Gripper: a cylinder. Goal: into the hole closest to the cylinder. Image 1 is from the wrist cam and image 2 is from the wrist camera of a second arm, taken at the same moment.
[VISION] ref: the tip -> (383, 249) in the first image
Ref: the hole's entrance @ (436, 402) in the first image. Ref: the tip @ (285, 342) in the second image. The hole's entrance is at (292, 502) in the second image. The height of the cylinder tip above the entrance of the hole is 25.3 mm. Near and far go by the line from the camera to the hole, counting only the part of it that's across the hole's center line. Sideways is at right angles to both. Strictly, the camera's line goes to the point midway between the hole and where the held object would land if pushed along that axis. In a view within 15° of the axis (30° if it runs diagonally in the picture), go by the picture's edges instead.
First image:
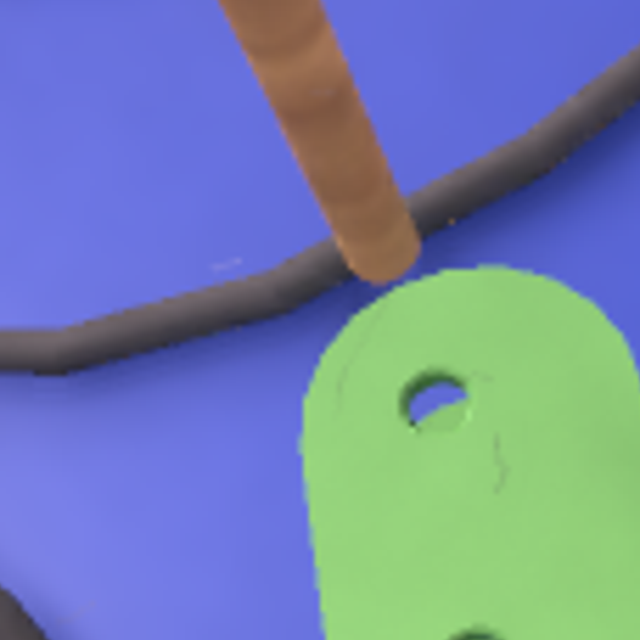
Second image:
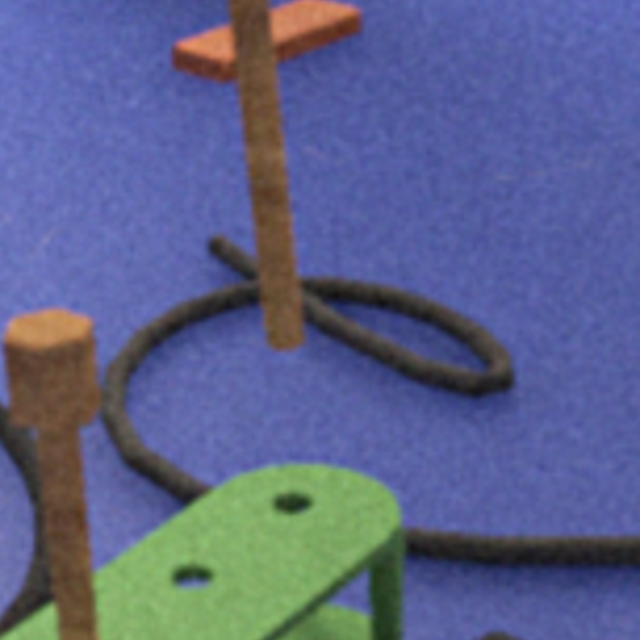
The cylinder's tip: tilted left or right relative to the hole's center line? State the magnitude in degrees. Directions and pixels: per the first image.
right, 3 degrees

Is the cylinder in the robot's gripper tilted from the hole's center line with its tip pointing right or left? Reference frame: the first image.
right

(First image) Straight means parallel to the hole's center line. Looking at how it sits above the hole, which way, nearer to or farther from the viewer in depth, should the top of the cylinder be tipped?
Away from the viewer

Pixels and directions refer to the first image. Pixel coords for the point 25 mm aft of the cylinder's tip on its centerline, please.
(298, 63)

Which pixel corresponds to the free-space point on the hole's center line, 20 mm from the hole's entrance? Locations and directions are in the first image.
(395, 285)

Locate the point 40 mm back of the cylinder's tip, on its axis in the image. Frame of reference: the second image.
(255, 62)

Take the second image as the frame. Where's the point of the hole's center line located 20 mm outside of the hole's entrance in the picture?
(286, 376)

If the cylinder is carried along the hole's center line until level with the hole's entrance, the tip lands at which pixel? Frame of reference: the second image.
(292, 502)

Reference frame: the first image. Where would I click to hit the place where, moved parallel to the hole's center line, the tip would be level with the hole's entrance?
(436, 401)

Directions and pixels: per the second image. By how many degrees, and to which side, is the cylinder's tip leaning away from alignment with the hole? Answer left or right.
3 degrees, right

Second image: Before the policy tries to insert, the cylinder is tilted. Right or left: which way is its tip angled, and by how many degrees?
Right, 3 degrees
